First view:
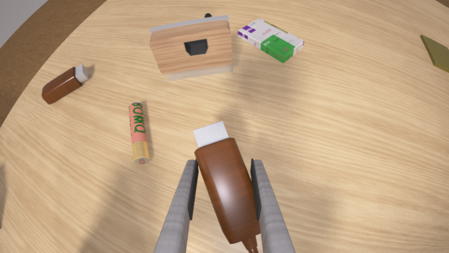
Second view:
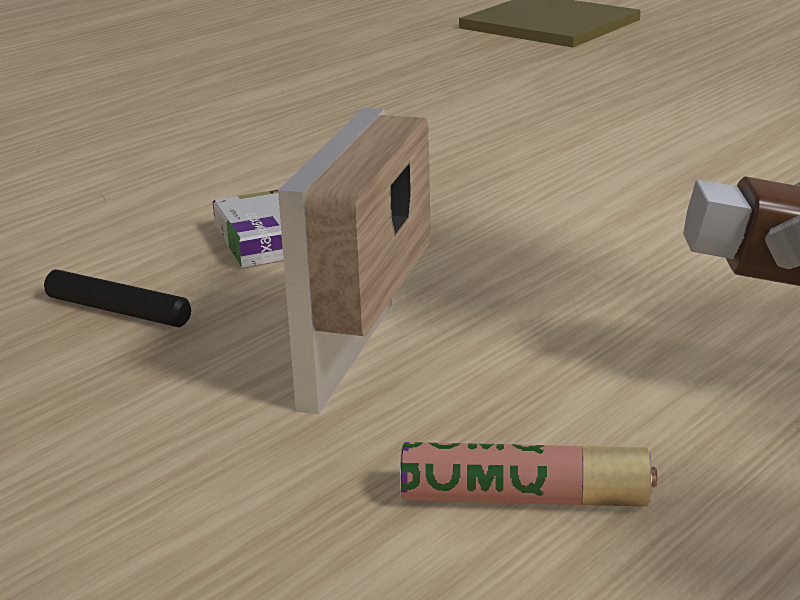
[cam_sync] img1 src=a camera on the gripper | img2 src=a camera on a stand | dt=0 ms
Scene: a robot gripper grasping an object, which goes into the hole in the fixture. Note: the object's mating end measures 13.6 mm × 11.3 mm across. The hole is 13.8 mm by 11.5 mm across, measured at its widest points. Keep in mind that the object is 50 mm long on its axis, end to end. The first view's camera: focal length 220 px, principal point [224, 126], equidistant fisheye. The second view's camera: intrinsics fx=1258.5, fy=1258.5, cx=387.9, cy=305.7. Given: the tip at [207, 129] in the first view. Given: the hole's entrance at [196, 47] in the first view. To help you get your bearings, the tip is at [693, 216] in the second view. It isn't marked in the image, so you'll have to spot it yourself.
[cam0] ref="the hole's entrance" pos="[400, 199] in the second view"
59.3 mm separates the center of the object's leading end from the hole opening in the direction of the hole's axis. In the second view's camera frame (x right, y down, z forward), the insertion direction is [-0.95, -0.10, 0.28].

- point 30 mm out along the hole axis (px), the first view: [197, 82]
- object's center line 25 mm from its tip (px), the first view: [226, 181]
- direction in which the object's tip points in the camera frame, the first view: [-0.34, -0.89, 0.31]
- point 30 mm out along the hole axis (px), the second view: [543, 211]
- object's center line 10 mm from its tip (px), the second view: [743, 225]
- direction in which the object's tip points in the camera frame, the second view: [-0.98, -0.17, -0.02]
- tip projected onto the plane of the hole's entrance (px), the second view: [405, 193]
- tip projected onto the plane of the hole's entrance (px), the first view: [202, 46]
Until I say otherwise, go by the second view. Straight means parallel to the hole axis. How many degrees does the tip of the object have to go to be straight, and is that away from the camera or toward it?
16.9°, away from the camera
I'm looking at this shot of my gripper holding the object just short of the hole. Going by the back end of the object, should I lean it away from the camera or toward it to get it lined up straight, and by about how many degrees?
Toward the camera, 16.9°
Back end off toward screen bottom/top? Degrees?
Toward screen bottom, 5.5°
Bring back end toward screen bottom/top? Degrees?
Toward screen top, 5.5°
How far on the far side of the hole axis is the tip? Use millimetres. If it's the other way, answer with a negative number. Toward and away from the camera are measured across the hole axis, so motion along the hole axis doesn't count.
+3.4
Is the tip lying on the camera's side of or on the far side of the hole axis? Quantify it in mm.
3.4 mm to the far side
